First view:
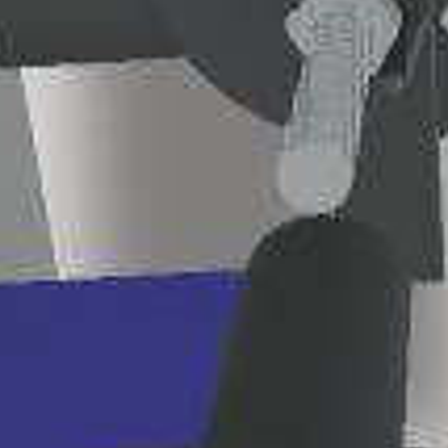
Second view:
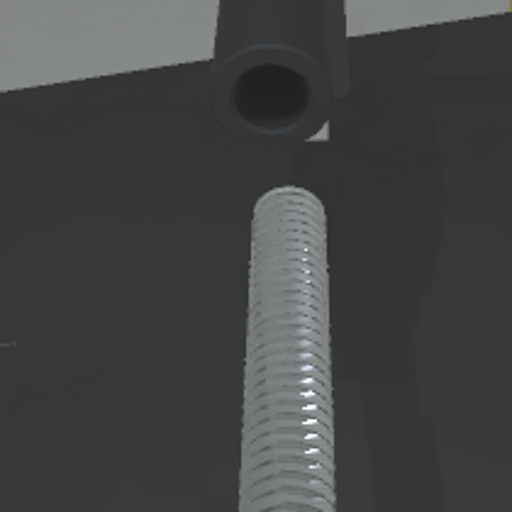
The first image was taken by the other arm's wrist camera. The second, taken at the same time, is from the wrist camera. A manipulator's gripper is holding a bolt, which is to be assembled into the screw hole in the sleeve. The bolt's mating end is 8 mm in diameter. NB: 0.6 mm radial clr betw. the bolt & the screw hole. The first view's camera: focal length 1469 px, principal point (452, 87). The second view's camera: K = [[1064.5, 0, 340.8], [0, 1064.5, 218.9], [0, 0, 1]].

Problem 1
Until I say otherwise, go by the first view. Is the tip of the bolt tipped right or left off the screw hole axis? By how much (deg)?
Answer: 0°
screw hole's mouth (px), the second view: (271, 100)
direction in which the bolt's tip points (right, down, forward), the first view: [0.00, 0.37, -0.93]
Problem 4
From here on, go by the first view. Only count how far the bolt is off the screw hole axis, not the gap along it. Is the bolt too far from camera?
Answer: No
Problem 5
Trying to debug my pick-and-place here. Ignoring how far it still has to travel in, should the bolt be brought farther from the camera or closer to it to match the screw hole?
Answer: Farther
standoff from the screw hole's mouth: 18.5 mm
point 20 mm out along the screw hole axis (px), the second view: (268, 202)
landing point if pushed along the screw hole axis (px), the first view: (295, 268)
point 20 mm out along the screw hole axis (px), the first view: (343, 191)
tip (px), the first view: (313, 180)
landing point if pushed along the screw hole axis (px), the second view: (289, 118)
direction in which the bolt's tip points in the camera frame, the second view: [-0.03, -0.63, 0.78]
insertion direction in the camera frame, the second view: [-0.03, -0.63, 0.78]
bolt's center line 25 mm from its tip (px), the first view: (332, 89)
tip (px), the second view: (289, 213)
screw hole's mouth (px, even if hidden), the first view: (328, 287)
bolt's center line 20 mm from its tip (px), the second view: (288, 346)
